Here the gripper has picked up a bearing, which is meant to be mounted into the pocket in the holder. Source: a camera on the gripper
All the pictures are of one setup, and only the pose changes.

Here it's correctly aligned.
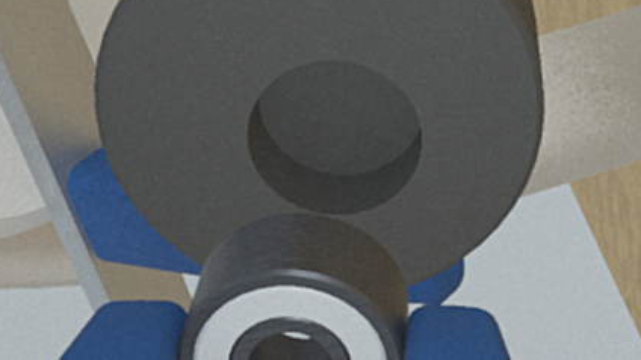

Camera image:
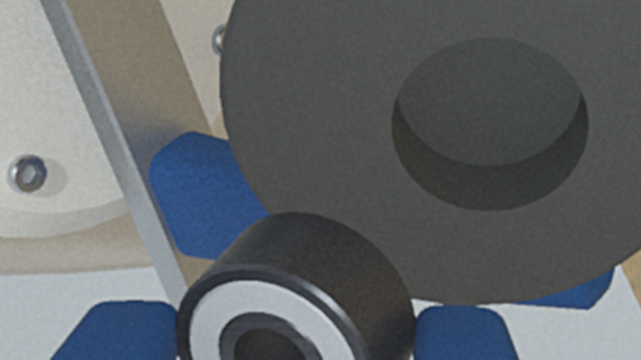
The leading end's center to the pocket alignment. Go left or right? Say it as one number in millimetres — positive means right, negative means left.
+13
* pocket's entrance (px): (490, 126)
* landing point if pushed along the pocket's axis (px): (335, 208)
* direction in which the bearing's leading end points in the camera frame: [0.34, -0.33, 0.88]

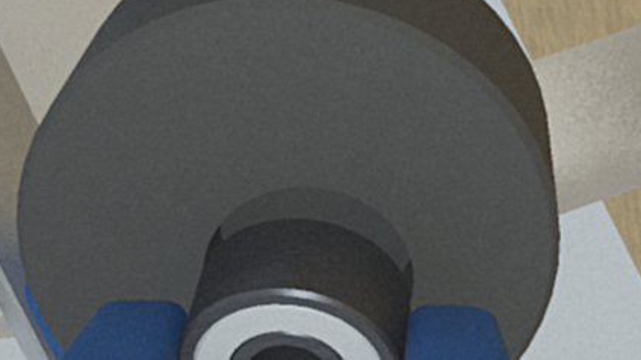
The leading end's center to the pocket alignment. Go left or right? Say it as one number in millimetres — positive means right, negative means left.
0
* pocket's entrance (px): (308, 278)
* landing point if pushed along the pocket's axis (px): (309, 277)
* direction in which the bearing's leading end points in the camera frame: [0.04, -0.50, 0.87]

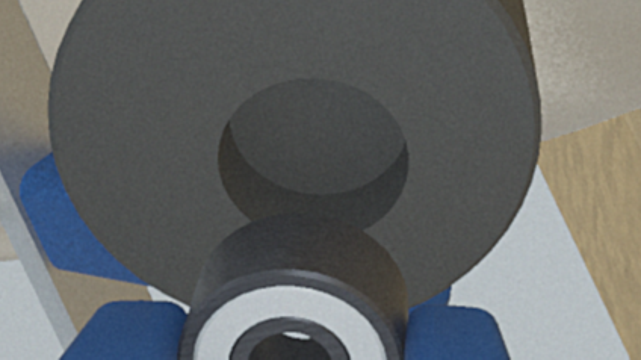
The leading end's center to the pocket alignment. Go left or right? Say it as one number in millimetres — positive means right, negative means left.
-1
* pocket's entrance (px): (313, 162)
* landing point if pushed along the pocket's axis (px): (317, 188)
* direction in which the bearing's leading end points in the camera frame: [0.00, -0.36, 0.93]

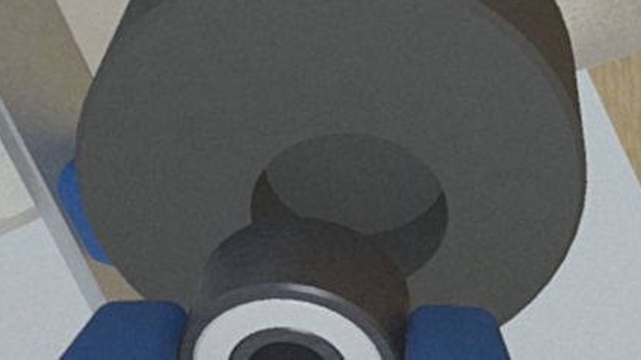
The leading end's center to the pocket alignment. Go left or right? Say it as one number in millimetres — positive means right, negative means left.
+3
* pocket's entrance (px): (349, 214)
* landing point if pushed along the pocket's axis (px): (319, 213)
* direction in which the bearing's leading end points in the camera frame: [0.04, -0.46, 0.89]

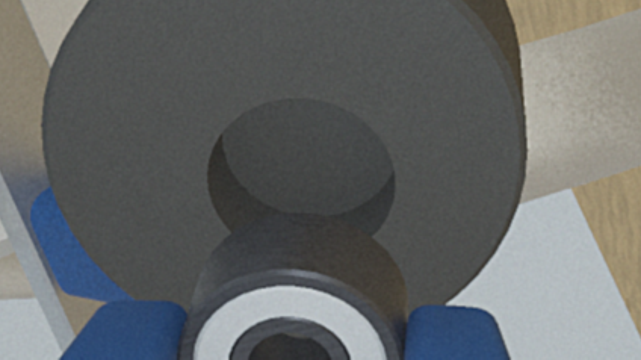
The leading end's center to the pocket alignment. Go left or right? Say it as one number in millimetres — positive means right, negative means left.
-2
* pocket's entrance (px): (301, 182)
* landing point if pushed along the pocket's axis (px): (324, 191)
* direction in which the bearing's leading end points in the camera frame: [0.00, -0.36, 0.93]
